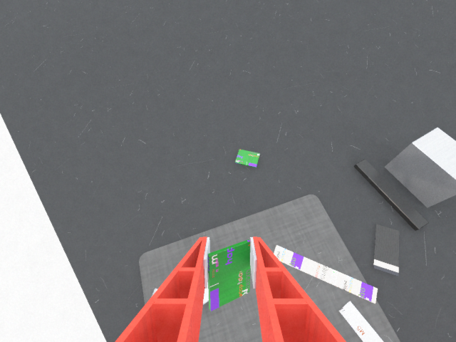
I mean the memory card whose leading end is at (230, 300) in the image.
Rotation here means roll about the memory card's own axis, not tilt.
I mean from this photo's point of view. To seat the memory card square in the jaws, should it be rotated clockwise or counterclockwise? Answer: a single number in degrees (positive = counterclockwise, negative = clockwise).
-31
